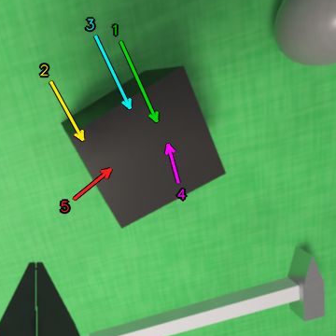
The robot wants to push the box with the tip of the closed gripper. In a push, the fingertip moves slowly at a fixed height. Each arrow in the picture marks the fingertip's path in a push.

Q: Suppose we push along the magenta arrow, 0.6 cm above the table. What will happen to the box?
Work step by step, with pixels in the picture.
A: The push goes from (178, 182) to (168, 145).
In the picture, it goes mostly up.
The center of mass is at (133, 145). Projected to the push's height, it's at (123, 138).
The push's line passes right of the center of mass.
Pushing up, right of the center of mass, turns it counterclockwise.
Answer: It slides, and turns counterclockwise by about 20° (seen from above).
